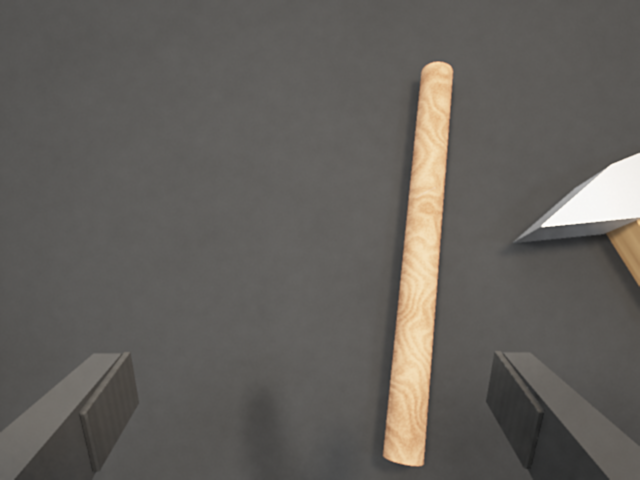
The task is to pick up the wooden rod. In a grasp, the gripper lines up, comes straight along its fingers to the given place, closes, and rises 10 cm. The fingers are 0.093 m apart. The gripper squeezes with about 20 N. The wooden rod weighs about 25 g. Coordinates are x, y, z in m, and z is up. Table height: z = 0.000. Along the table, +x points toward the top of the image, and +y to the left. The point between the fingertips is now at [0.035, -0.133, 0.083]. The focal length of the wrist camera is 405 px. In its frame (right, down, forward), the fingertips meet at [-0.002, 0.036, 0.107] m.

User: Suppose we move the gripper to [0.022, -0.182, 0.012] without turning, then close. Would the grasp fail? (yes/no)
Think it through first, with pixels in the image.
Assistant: Open fingertips: [320, 400] and [539, 399]
Their height above the table: 0.012 m
Way in: clear.
The fingers overlap it by 0.010 m from their tips.
Width at the pads: 0.015 m
Once gripped, the pads press on it about 10° from head-on.
Weight: about 25 g
Center of mass: [422, 240]
The pads can hold that.
Answer: no

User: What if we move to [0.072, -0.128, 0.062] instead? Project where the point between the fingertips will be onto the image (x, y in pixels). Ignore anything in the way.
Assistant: [300, 257]

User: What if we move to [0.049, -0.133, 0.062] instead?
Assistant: [313, 330]

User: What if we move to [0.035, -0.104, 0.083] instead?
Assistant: [202, 376]

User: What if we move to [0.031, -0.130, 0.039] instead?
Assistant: [307, 381]

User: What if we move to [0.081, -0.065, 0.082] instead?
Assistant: [84, 211]
